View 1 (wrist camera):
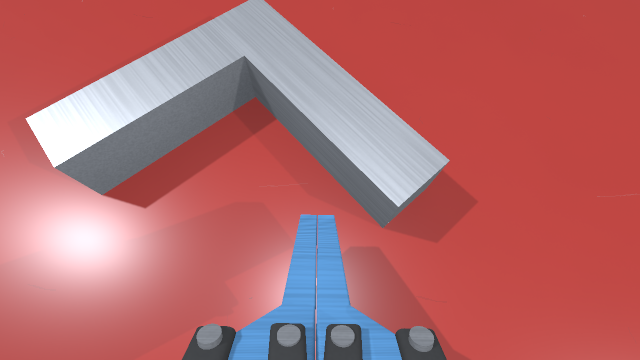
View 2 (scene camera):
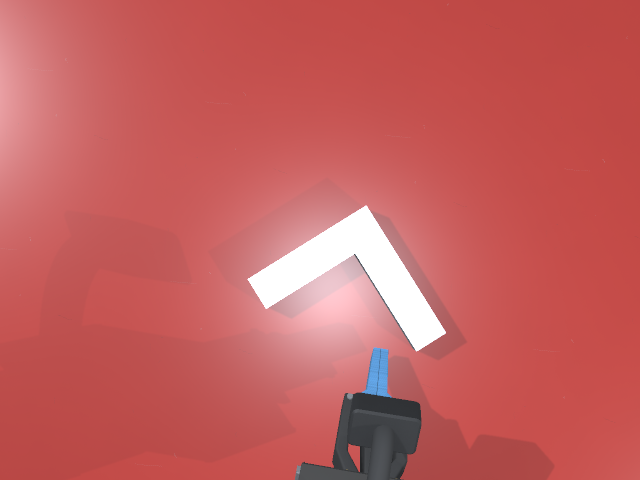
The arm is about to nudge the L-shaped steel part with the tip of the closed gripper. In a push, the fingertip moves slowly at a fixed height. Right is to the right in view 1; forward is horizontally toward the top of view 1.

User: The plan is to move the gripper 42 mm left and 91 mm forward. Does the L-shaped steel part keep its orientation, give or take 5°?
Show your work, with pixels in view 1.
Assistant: The push goes from [317, 235] to [229, 46].
In view 1, it goes mostly up.
The center of mass is at [251, 104]. Projected to the push's height, it's at [249, 98].
The push's line passes through the center of mass.
Pushing up, through the center of mass, slides it with almost no turn.
Answer: Yes.

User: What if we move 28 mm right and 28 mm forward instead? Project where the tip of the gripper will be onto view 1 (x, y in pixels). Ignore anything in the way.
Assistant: [389, 166]

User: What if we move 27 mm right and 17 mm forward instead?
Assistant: [388, 191]
